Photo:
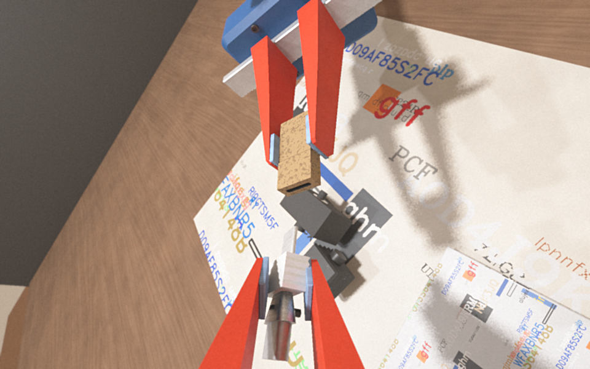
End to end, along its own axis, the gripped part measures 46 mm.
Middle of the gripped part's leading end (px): (290, 231)
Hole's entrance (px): (298, 187)
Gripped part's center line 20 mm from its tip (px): (284, 279)
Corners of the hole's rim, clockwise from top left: (285, 190), (308, 182), (312, 184), (288, 192)
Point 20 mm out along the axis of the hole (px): (297, 231)
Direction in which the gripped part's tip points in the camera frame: [0.11, -0.83, 0.55]
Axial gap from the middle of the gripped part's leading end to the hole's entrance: 18 mm
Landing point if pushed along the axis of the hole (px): (291, 194)
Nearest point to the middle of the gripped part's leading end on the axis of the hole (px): (297, 225)

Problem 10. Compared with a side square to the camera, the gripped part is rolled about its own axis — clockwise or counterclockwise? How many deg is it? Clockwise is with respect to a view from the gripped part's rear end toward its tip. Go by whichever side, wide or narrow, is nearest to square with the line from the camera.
19° clockwise

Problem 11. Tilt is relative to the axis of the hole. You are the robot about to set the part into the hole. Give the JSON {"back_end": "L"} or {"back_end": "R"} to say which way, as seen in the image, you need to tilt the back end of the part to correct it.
{"back_end": "R"}

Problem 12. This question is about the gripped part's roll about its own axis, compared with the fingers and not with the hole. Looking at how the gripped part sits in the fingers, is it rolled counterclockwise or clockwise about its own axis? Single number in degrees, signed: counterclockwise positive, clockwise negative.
-21

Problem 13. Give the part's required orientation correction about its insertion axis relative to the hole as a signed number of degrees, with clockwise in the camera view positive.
30°

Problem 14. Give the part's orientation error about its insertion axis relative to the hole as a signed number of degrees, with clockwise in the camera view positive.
-30°

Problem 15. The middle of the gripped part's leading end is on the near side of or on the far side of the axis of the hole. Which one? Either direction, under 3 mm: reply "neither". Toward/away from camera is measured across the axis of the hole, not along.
Far side

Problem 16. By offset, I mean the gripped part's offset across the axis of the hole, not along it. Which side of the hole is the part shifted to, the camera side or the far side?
The far side, 6 mm.
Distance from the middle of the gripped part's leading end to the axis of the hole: 7 mm
